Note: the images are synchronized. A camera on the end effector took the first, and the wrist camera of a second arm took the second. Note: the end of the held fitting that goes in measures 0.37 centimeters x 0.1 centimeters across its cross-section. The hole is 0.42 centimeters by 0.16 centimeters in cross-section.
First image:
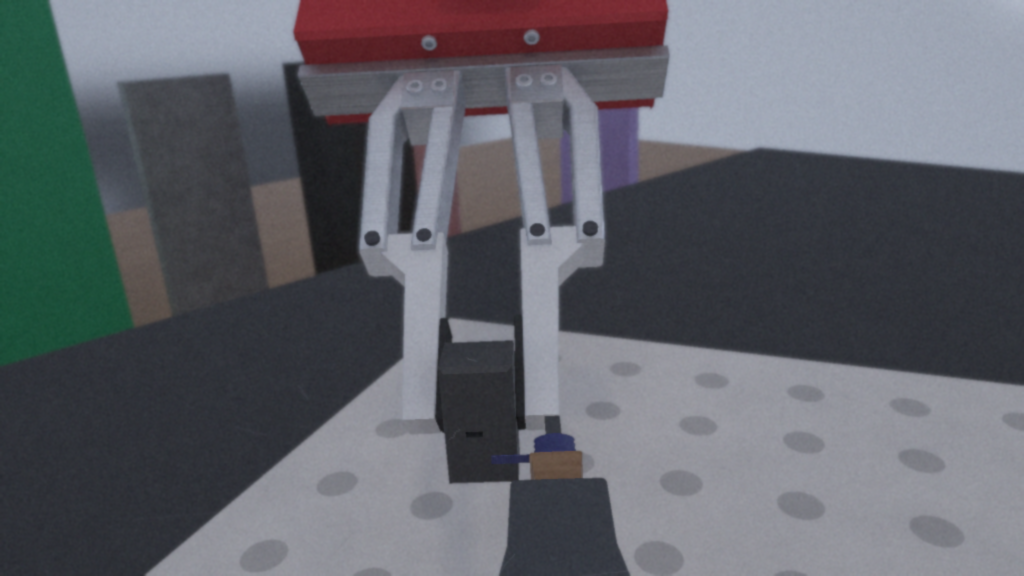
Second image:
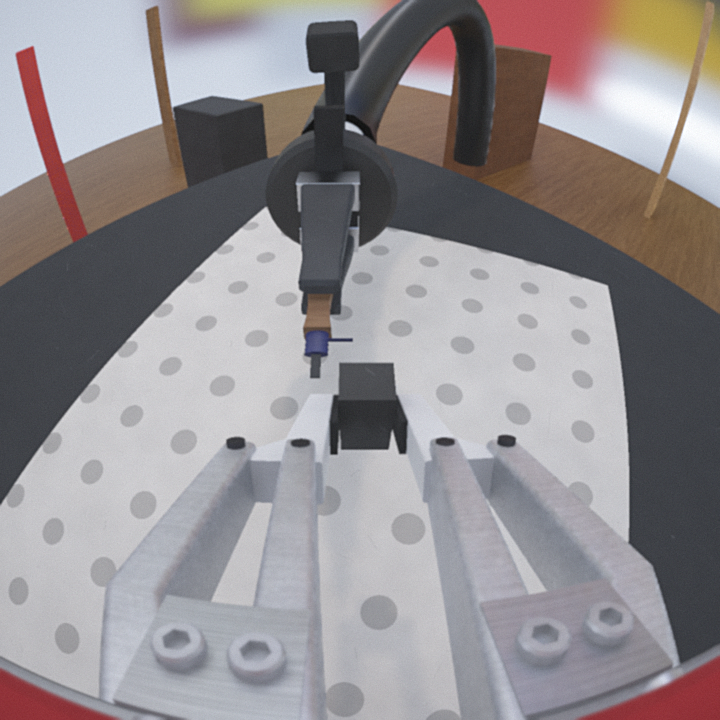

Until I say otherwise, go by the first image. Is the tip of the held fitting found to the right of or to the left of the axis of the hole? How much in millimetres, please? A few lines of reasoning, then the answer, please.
Tip at (552, 417), hole at (474, 434)
Gap along the axis ≈ 2.3 mm
Pushed straight in, it lands at (551, 412)
Its miss has a component of 76.4 px right
Scale that way ≈ 4.1 px/mm
Offset = 76.4 / 4.1 = 18.6 mm
Answer: right, 18.6 mm
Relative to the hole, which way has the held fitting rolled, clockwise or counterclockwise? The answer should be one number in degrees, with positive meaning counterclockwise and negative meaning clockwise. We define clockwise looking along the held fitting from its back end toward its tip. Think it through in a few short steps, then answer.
Across its tip, its midline runs from (544, 418) to (559, 417)
Matched to the hole, that would run from (544, 418) to (559, 417)
So it's rolled about 0°
Answer: 0
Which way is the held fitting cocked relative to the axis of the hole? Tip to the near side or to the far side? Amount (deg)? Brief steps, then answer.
If it were straight, the held fitting would be seen about 30° from end-on
It's seen about 28° from end-on
Its back end leans 30 - 28 = 2° to the near side, so its tip points to the far side
Answer: far side, 2°
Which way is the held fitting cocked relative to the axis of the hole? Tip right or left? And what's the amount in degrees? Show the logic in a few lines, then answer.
Tip at (552, 417)
20 mm back along its center line: (556, 462)
If it were straight, that would be at (554, 465)
The difference has a component of 1.0 px right
At about 4.71 px/mm, that's 1.0 / 4.71 = 0.2 mm
Its back end leans asin(0.2 / 20) = 1° that way, so its tip points left
Answer: left, 1°
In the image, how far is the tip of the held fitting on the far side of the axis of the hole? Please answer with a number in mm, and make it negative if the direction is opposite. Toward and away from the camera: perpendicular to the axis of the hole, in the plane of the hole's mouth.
-7.1
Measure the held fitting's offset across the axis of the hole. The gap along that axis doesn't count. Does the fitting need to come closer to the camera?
No.
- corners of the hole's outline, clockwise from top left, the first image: (465, 432), (482, 431), (483, 437), (466, 437)
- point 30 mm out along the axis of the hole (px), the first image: (463, 511)
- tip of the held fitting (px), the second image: (314, 377)
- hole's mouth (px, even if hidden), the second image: (368, 391)
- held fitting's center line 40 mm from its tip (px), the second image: (319, 300)
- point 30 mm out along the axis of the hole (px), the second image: (366, 332)
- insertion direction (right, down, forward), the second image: [0.02, 0.76, -0.65]
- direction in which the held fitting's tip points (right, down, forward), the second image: [0.03, 0.77, -0.63]
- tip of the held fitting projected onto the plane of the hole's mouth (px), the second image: (314, 382)
